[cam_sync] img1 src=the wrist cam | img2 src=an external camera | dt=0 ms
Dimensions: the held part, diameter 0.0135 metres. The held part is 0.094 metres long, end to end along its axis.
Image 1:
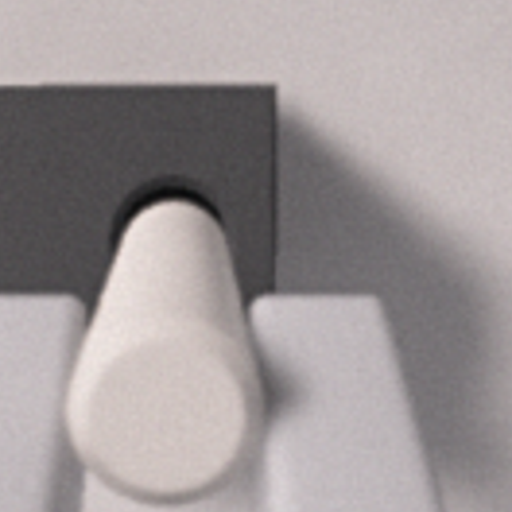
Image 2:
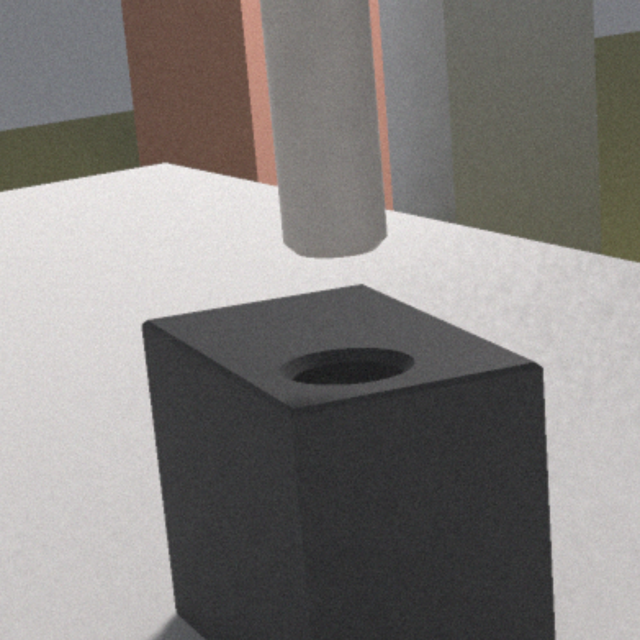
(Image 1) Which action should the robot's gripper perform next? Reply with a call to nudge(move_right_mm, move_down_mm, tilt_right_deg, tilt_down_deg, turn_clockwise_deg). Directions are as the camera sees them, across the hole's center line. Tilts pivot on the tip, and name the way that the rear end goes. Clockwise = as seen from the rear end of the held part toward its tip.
nudge(-0.1, -0.2, 1, 0, 0)
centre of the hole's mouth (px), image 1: (173, 238)
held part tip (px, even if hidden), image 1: (174, 253)
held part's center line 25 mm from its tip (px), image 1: (173, 279)
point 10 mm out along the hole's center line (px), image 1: (173, 246)
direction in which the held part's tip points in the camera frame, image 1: [0.01, -0.17, 0.99]
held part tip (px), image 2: (336, 249)
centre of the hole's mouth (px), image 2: (347, 365)
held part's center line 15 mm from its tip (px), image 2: (326, 131)
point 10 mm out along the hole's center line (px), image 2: (341, 291)
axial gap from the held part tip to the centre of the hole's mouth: 16 mm
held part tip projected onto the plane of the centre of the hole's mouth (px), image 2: (346, 366)
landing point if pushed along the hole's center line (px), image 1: (174, 240)
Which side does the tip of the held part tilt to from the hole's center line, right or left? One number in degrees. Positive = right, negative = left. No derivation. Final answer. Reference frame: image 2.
0.3
